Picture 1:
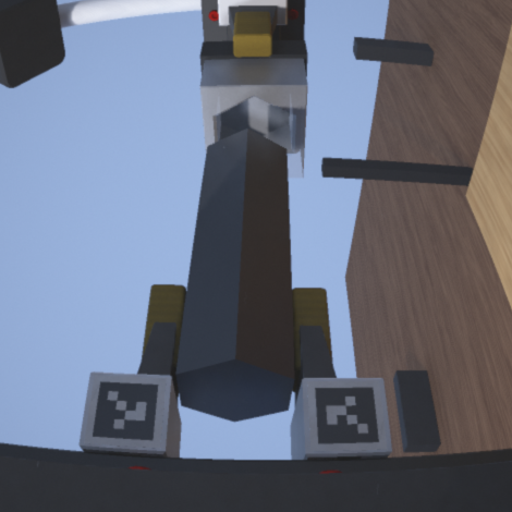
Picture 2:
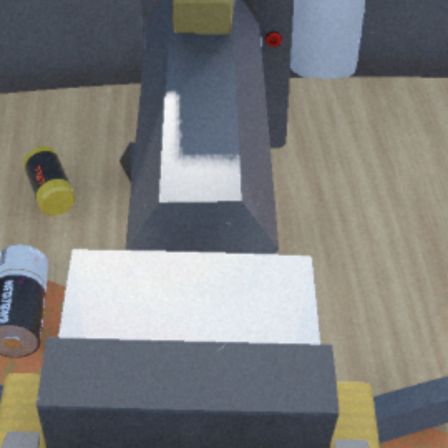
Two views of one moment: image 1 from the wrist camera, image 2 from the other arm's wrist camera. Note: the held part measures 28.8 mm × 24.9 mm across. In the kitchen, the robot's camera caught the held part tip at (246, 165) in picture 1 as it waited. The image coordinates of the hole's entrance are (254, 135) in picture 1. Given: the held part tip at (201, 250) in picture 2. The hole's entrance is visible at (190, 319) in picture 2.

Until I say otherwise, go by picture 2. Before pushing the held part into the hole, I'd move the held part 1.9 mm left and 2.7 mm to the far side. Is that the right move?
No. Turn the held part 3 degrees counterclockwise, as seen from its tail end. Then make that move, and push it straight in.
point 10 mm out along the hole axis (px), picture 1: (254, 152)
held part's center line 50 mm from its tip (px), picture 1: (240, 284)
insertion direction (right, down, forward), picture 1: [0.01, -0.74, 0.67]
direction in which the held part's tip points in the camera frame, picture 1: [0.03, -0.73, 0.68]
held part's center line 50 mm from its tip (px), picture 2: (202, 94)
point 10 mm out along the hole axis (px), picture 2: (191, 278)
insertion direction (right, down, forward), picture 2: [0.00, 0.79, -0.62]
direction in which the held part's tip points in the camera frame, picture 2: [0.01, 0.80, -0.60]
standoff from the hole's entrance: 14.6 mm
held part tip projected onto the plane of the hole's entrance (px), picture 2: (200, 309)
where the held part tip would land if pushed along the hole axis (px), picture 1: (247, 139)
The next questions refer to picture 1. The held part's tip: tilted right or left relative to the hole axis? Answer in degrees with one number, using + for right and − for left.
+1
